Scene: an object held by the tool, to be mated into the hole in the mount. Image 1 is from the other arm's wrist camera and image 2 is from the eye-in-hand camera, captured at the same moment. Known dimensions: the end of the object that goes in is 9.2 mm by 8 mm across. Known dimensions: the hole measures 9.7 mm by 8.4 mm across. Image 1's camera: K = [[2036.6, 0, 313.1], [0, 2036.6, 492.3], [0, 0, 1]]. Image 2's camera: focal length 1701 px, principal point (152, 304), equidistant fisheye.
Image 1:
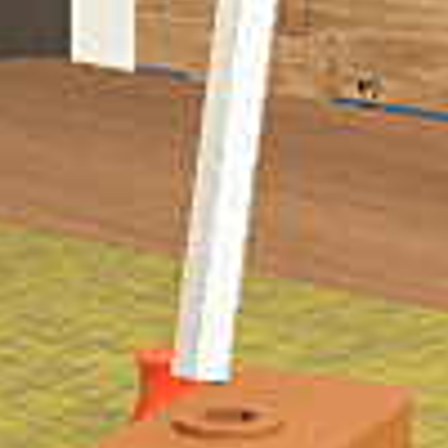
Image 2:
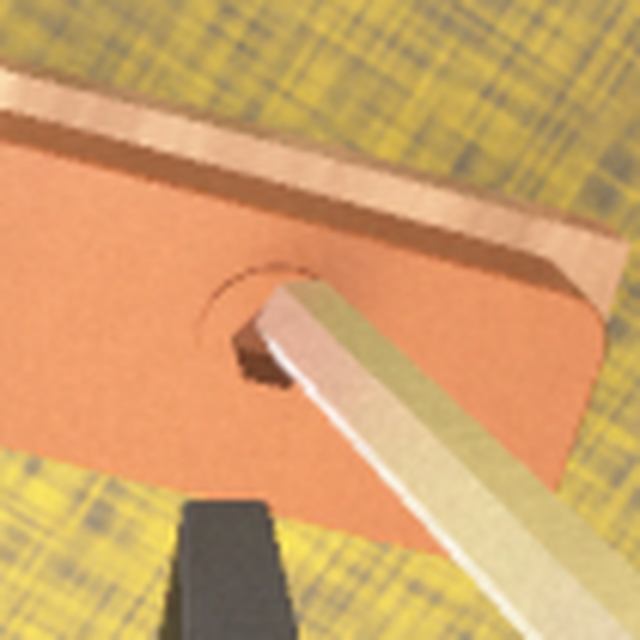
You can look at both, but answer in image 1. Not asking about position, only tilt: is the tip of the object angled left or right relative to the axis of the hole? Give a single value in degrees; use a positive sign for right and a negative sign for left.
-6
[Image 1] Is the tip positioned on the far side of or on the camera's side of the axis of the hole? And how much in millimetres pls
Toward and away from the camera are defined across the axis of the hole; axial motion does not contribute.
far side, 2 mm
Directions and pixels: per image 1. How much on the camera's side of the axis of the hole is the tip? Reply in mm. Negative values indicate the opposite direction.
-2
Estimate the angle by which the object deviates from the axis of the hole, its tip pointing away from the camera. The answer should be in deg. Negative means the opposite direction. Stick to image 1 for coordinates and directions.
-14
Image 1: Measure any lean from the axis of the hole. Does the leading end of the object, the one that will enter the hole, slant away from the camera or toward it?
toward
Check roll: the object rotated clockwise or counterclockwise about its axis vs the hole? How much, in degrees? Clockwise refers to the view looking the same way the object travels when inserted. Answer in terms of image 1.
counterclockwise, 15 degrees
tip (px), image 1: (199, 382)
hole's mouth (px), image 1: (228, 415)
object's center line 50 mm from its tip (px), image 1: (242, 41)
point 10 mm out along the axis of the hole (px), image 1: (229, 349)
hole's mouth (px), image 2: (276, 347)
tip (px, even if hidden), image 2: (297, 316)
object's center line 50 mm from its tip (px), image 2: (519, 543)
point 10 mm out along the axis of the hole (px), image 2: (283, 378)
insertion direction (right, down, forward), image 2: [0.00, -0.28, 0.96]
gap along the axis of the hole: 4 mm
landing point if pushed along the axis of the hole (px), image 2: (293, 304)
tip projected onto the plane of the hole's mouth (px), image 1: (199, 410)
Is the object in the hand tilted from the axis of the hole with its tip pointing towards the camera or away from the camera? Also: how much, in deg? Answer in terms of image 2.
towards, 8 degrees
